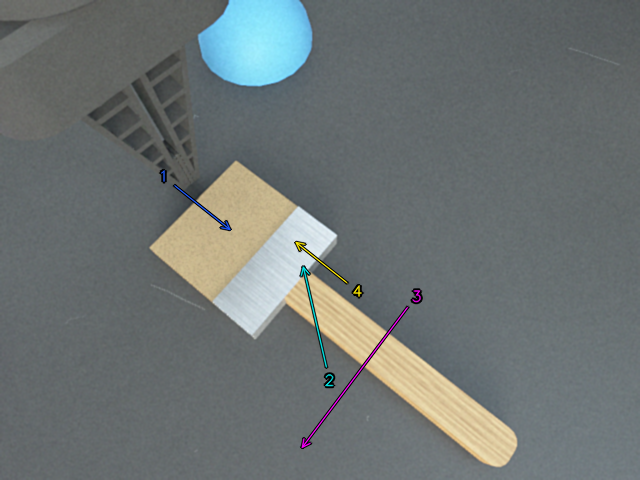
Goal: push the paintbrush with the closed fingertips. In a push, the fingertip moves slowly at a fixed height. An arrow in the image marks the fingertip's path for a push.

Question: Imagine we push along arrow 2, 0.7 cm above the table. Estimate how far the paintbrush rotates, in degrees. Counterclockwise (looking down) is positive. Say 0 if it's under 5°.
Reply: 14
